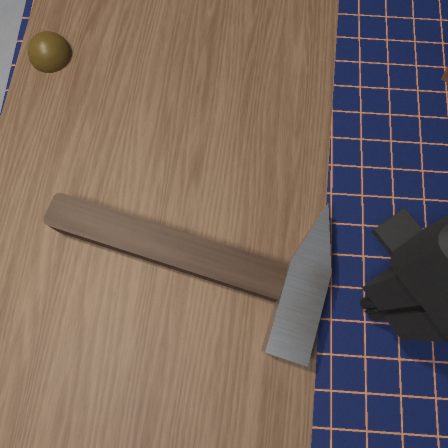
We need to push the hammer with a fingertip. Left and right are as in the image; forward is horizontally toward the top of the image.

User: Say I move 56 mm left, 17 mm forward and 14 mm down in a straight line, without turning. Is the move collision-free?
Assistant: No.
